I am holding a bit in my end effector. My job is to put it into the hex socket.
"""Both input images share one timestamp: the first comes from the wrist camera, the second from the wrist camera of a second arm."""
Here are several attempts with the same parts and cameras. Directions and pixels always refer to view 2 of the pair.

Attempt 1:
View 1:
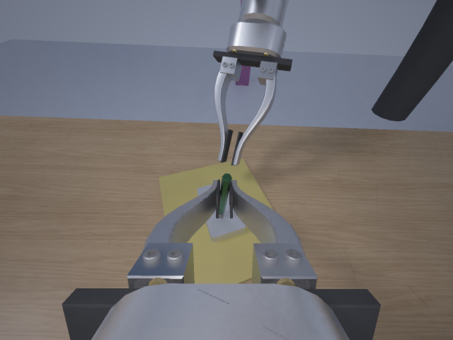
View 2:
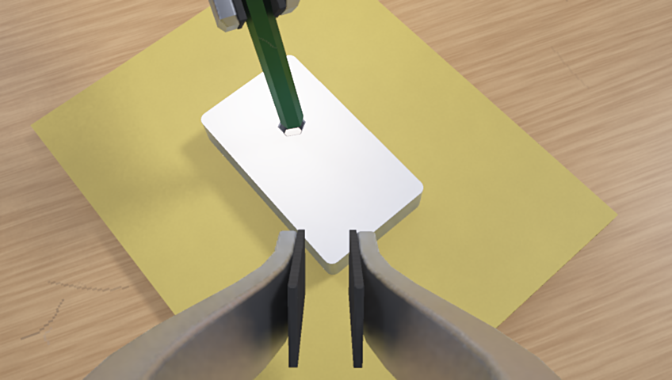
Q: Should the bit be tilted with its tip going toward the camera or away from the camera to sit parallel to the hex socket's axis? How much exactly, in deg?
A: away, 9 degrees
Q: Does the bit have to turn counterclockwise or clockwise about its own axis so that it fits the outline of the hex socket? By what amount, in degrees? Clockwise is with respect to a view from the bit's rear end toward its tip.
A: clockwise, 4 degrees
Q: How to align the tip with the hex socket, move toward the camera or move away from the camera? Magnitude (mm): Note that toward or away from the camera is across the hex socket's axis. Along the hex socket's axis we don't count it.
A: away, 1.5 mm
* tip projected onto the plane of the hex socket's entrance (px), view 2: (293, 128)

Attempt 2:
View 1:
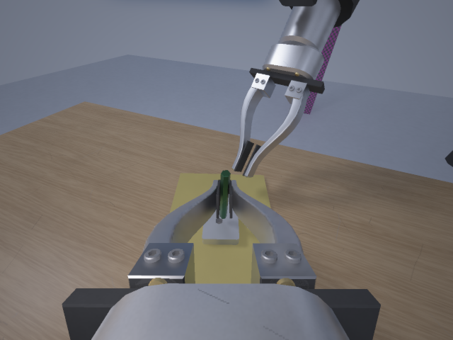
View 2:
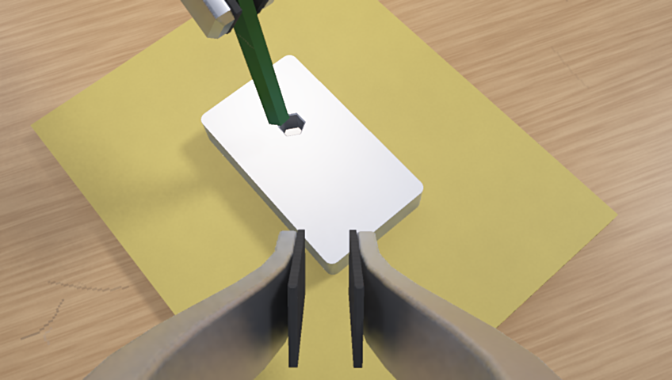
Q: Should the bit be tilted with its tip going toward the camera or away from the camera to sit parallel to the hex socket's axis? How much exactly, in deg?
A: away, 8 degrees
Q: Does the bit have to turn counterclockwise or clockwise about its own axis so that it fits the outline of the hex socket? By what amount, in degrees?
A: counterclockwise, 24 degrees
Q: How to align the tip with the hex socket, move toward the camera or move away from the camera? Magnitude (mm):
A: away, 2.0 mm
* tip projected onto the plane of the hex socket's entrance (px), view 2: (281, 131)

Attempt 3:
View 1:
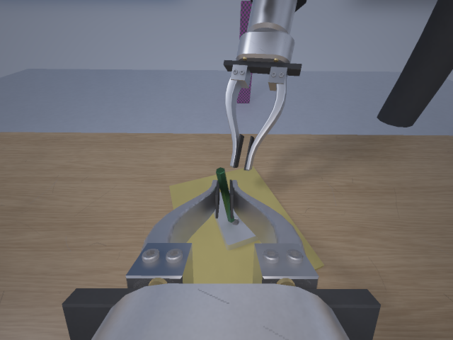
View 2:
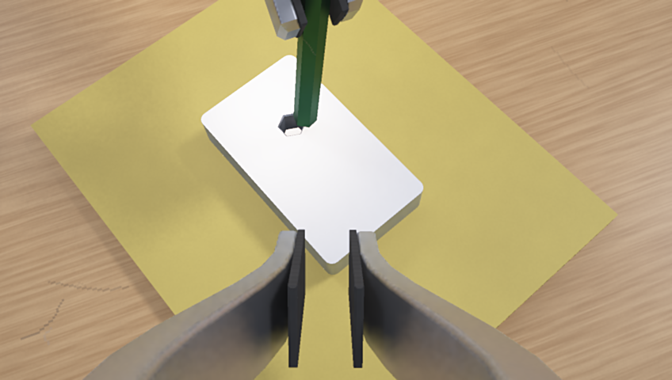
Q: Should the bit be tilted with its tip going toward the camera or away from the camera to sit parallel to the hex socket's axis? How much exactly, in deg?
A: away, 4 degrees
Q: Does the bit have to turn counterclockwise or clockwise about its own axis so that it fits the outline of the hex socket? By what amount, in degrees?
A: counterclockwise, 20 degrees
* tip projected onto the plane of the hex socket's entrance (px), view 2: (305, 122)
